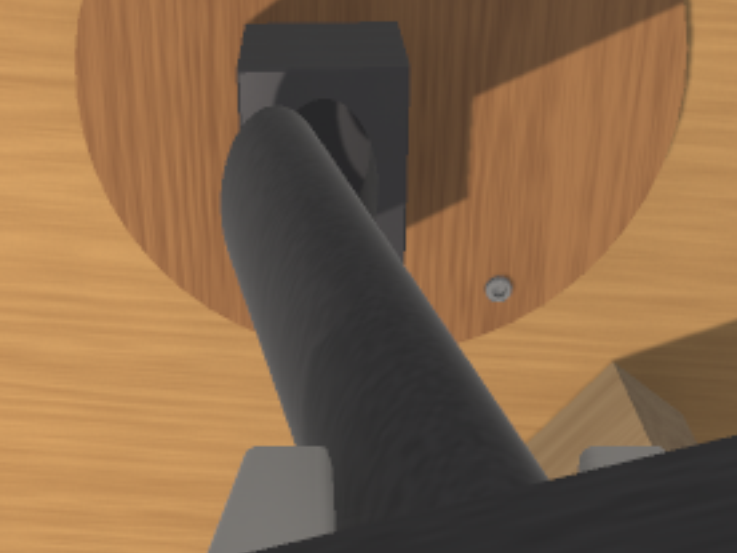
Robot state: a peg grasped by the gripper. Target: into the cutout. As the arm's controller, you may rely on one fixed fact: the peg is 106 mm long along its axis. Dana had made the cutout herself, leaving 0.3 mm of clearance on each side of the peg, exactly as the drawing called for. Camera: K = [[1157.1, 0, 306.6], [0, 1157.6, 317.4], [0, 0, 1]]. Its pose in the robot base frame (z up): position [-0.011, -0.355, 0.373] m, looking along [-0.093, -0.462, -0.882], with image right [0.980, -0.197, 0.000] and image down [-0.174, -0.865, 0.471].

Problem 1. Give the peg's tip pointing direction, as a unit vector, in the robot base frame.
[-0.20, 0.01, -0.98]

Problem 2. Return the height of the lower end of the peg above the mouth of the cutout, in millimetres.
12 mm

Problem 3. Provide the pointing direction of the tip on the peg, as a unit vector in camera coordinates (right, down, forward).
[-0.19, -0.44, 0.88]

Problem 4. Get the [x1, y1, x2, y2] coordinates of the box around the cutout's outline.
[270, 100, 377, 279]

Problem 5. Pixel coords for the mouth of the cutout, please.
(324, 193)

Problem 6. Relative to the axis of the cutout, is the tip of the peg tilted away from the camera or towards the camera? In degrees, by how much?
Away, 1.9°

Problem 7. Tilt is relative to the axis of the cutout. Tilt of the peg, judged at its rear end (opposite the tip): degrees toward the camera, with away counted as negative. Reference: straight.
1.9°

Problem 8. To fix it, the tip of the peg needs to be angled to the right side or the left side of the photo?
It needs to be angled to the right side.

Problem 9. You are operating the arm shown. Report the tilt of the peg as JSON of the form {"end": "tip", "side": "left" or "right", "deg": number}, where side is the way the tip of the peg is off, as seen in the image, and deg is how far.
{"end": "tip", "side": "left", "deg": 11.2}

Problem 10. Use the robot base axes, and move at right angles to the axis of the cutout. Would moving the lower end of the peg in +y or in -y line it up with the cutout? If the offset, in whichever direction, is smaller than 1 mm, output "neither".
-y

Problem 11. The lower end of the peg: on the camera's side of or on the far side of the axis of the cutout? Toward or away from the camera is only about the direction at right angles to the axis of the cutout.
Camera's side

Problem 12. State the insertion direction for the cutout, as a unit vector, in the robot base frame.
[0.00, 0.00, -1.00]

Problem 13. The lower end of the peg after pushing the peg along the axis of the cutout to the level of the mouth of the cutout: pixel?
(278, 173)

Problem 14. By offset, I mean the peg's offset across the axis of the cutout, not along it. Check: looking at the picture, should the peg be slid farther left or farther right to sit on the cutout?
Farther right

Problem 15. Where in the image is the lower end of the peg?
(275, 206)

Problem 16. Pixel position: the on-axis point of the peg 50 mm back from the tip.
(364, 388)

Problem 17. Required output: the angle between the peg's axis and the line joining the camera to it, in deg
22.9°

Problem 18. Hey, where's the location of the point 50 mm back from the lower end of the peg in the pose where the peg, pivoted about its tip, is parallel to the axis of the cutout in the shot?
(263, 407)
